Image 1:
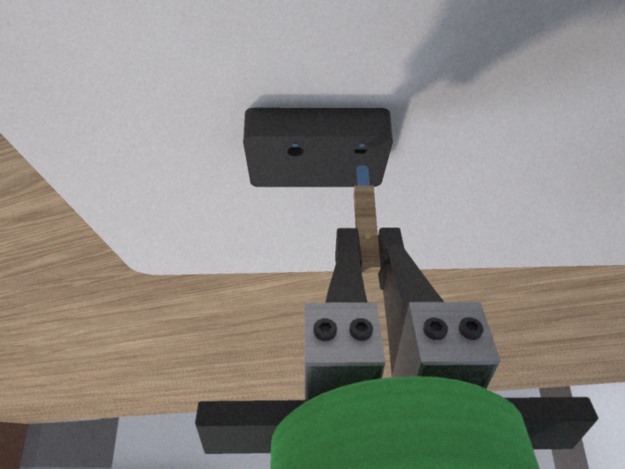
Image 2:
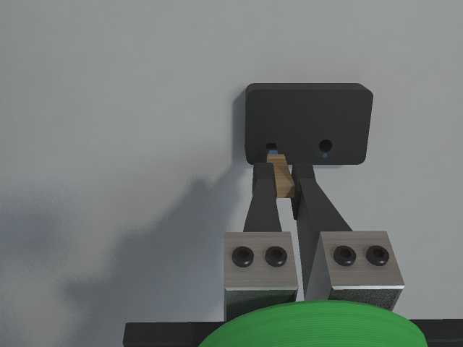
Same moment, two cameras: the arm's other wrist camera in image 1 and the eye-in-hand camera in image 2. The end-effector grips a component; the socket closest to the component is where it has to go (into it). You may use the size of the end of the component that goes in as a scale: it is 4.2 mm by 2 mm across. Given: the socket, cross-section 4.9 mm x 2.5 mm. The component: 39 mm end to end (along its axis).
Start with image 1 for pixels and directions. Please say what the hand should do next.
It's lined up and straight, so push it straight in.
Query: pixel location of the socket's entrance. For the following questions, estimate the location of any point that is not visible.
(360, 151)
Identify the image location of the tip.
(361, 166)
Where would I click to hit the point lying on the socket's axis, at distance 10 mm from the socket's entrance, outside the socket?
(362, 175)
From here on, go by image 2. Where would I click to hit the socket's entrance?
(271, 146)
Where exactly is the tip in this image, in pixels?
(272, 151)
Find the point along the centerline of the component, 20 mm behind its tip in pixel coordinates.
(278, 170)
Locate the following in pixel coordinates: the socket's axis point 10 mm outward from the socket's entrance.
(273, 154)
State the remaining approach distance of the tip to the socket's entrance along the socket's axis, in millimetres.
7 mm
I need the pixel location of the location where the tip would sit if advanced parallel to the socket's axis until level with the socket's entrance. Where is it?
(271, 146)
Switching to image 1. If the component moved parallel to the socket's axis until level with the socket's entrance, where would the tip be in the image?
(360, 151)
